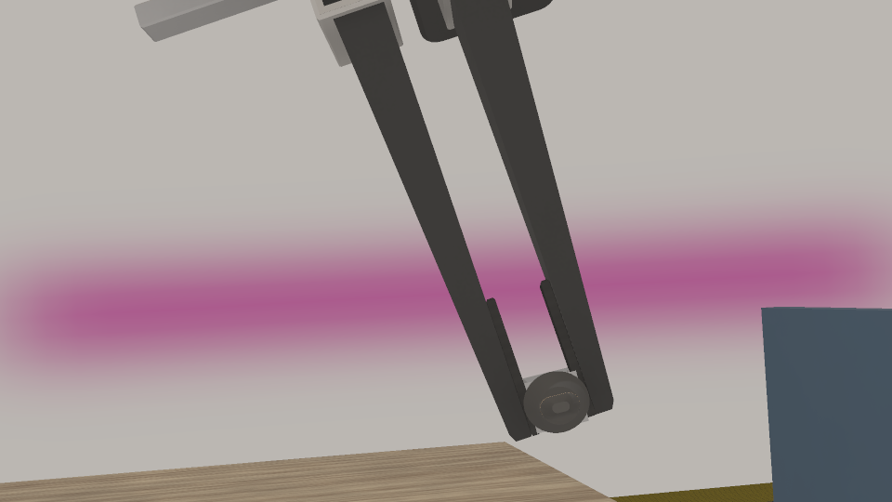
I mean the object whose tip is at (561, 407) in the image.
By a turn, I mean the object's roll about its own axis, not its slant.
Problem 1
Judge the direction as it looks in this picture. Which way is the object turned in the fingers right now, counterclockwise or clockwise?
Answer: Clockwise
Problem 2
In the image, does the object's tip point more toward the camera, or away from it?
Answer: Toward
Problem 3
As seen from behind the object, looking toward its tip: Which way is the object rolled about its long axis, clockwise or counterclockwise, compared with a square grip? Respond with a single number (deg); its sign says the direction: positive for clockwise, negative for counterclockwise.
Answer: -5
